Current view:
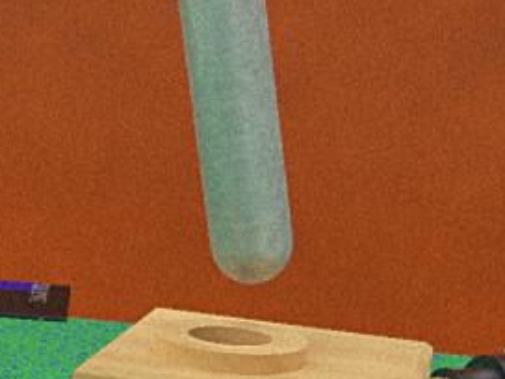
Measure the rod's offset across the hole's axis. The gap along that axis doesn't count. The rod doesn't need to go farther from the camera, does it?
No, it doesn't.
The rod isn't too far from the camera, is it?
Yes, it is.
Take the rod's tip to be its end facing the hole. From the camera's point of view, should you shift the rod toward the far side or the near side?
The near side
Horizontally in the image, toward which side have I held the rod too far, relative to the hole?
The right.
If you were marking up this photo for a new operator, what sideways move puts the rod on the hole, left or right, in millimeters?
Left, 3.6 mm
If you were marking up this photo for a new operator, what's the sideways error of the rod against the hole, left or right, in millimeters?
Right, 3.6 mm
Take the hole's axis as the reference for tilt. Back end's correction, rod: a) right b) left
a
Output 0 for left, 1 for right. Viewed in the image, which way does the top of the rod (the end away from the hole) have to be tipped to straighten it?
1
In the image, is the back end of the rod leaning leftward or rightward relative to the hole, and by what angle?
Leftward, 13°
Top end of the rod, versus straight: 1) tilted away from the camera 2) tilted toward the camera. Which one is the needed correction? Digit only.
1
